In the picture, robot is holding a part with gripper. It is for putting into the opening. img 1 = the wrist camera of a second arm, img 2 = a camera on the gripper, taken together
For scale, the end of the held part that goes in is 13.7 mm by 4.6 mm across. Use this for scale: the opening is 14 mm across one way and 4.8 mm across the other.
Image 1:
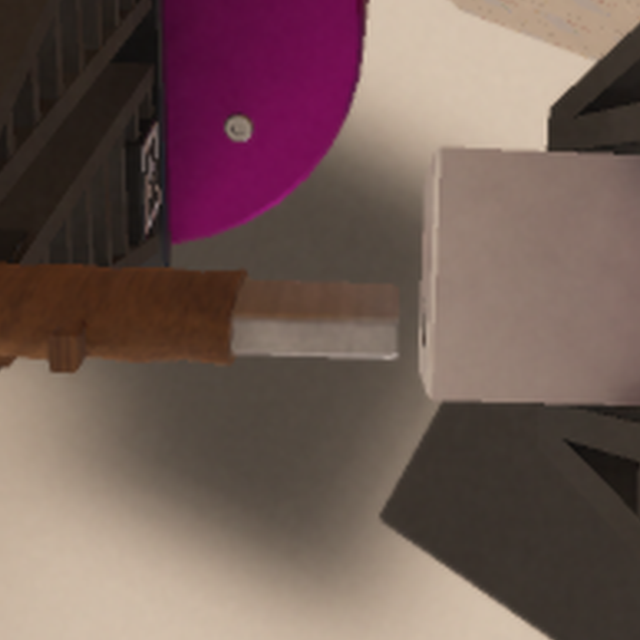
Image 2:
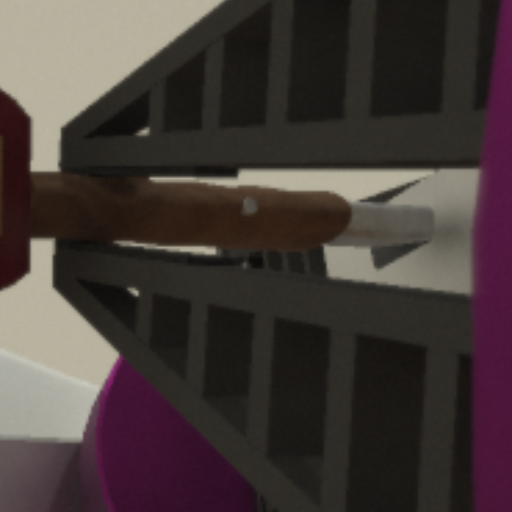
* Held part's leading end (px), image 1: [397, 320]
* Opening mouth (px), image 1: [424, 323]
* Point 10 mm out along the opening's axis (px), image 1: [326, 320]
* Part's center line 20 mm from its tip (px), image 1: [204, 314]
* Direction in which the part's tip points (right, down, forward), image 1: [0.99, 0.03, 0.11]
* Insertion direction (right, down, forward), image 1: [0.99, 0.03, 0.11]
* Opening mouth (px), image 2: [400, 239]
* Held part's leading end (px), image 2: [403, 228]
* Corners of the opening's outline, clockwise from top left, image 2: [368, 240], [428, 204], [435, 238], [374, 272]
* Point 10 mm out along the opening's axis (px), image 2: [341, 236]
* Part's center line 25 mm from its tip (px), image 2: [244, 218]
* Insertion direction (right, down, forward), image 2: [0.91, 0.05, 0.41]
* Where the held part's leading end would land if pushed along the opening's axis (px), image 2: [419, 229]
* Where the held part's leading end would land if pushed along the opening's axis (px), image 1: [423, 321]
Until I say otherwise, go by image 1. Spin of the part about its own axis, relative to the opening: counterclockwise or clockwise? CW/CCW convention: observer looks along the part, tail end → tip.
Clockwise
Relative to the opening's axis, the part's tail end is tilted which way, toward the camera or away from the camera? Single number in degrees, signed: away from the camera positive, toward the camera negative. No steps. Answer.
0
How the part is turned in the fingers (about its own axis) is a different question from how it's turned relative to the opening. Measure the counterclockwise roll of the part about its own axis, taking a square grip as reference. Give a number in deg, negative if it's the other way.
8
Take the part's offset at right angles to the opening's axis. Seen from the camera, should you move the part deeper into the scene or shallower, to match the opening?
Shallower
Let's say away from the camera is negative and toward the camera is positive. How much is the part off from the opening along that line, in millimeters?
-4 mm
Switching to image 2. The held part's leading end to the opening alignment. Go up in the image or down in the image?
Down
